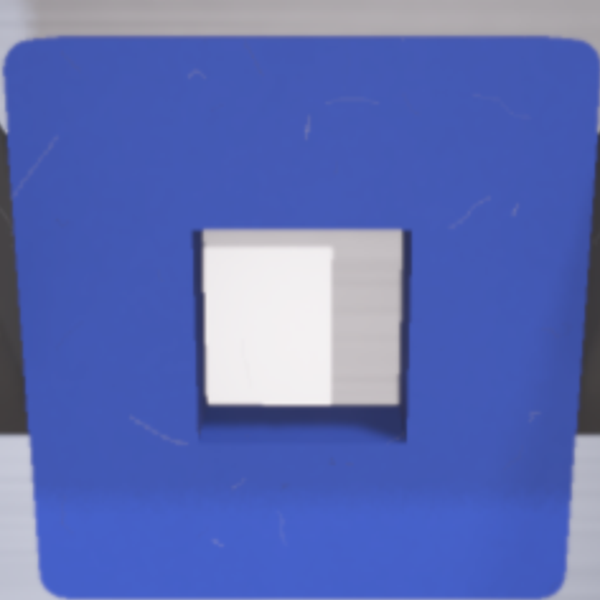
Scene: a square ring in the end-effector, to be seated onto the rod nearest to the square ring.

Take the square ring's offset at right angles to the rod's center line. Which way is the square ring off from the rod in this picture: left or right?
right
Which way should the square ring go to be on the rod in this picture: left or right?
left
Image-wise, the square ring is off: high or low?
High
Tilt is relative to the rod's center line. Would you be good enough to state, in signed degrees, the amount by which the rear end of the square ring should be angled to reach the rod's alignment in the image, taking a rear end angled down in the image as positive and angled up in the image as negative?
-11°
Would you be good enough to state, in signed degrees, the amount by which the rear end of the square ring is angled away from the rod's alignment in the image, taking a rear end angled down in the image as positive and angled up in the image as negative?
+11°
